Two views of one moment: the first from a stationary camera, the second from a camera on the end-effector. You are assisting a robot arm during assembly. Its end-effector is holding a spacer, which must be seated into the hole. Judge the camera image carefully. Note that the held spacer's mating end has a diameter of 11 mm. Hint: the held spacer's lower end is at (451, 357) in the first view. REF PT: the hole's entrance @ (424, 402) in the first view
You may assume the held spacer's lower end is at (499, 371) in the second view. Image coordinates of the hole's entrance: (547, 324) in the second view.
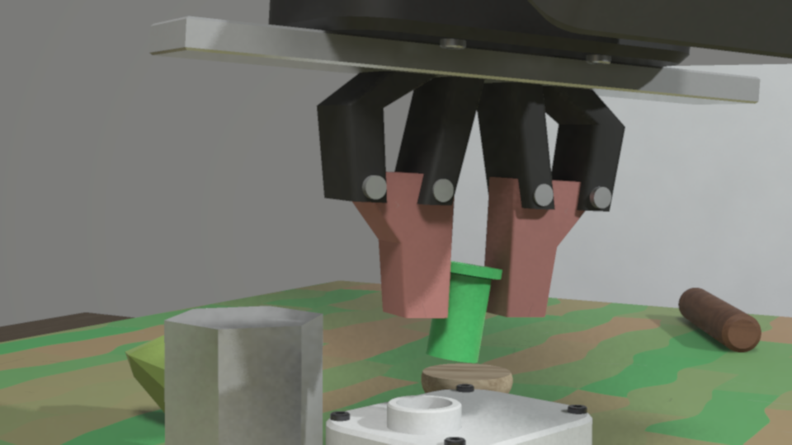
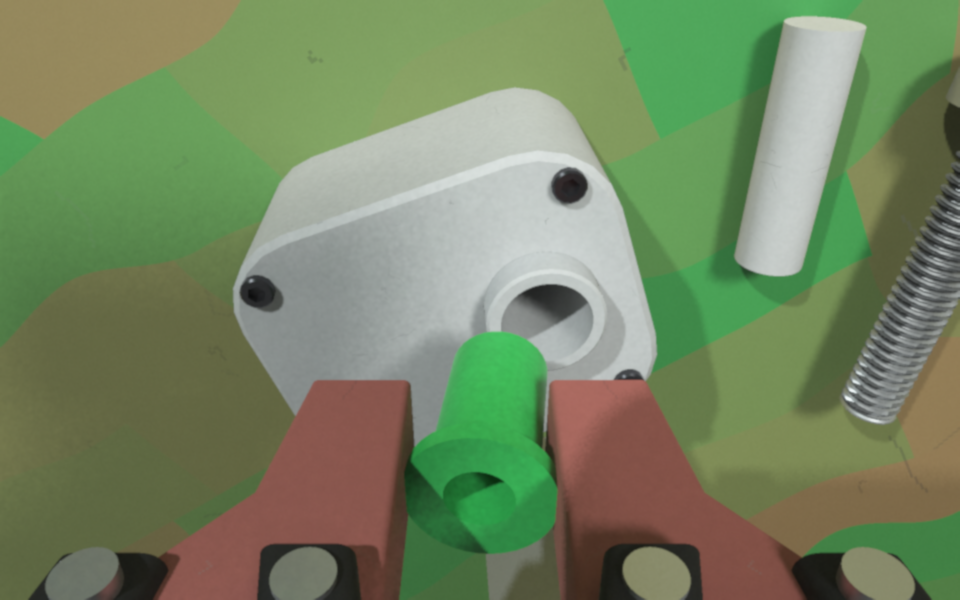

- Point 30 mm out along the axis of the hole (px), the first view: (425, 258)
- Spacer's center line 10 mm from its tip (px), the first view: (459, 310)
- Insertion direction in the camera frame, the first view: [-0.01, 1.00, 0.08]
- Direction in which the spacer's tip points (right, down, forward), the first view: [-0.16, 0.99, 0.00]
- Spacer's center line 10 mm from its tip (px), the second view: (490, 428)
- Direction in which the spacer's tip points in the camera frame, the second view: [0.12, -0.51, 0.85]
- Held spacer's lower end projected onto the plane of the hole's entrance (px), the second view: (494, 328)
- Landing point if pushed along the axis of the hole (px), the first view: (451, 399)

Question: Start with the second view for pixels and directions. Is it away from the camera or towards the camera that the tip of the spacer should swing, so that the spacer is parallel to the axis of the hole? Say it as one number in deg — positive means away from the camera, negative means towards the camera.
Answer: -2.1

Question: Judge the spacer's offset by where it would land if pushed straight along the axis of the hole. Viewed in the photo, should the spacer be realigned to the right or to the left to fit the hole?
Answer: Right

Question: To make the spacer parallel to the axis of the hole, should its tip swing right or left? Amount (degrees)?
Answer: 9.9° left

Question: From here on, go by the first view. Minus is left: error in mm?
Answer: 5.6 mm

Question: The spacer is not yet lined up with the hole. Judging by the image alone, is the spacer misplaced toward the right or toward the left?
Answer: Toward the right
